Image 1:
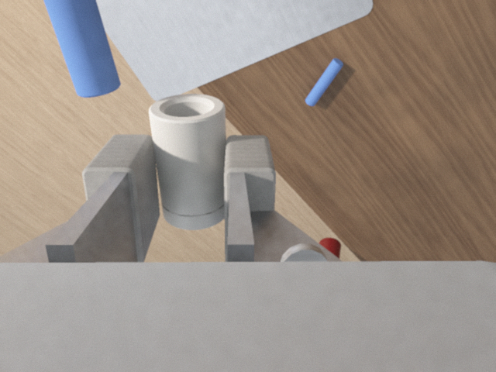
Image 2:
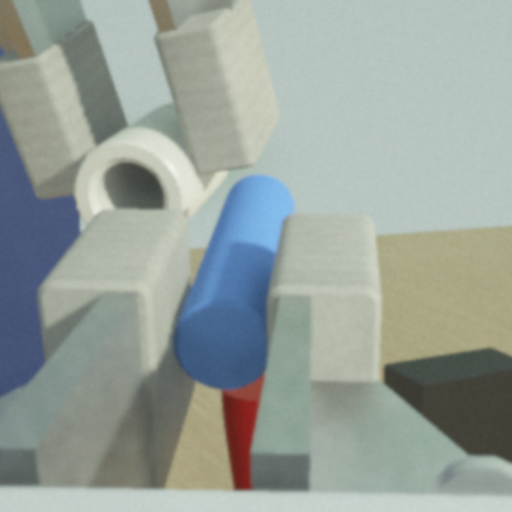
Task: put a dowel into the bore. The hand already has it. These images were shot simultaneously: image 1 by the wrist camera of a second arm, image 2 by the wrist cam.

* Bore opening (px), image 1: (187, 106)
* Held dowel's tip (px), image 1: (99, 90)
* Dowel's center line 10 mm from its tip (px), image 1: (83, 42)
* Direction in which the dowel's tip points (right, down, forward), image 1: [0.14, 0.85, 0.51]
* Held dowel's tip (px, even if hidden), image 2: (260, 207)
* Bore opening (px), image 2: (128, 198)
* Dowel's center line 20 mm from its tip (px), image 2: (246, 260)
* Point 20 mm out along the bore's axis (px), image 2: (71, 248)
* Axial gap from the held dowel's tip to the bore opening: 2.5 mm
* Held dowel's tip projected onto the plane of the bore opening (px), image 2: (263, 202)
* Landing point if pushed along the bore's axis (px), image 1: (101, 101)
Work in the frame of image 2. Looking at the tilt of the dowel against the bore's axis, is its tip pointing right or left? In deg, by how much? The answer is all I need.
7.5° left
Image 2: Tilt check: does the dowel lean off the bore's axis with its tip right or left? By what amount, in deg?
7.5° left
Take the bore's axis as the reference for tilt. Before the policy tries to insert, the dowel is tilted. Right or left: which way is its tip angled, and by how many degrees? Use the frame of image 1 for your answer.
Right, 7.0 degrees
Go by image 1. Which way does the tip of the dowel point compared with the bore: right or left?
Right
